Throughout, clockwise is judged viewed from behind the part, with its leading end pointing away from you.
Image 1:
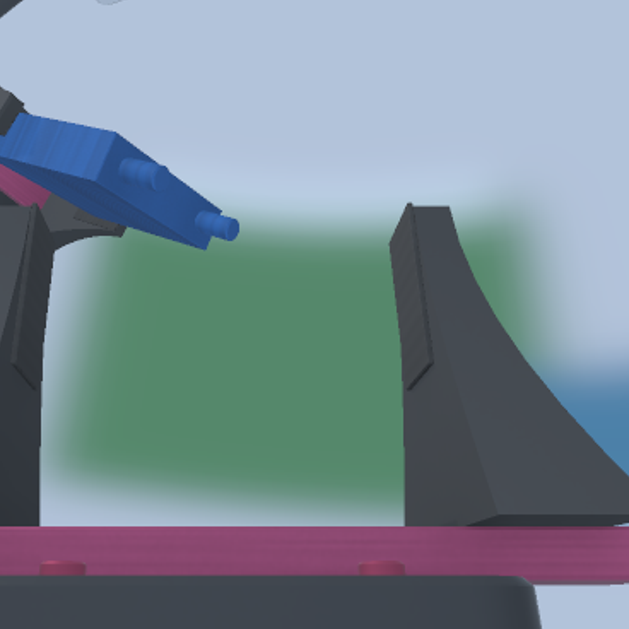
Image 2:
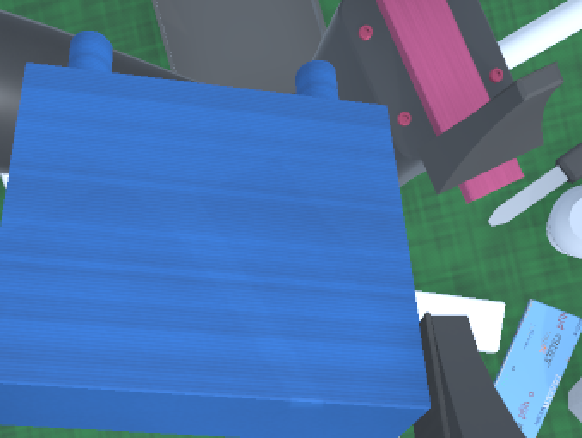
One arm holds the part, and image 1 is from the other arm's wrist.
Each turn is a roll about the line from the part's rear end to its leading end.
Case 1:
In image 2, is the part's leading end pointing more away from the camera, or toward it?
Away
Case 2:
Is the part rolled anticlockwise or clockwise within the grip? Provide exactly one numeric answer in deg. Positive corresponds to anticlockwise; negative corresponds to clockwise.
-9
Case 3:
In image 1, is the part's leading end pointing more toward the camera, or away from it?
Toward
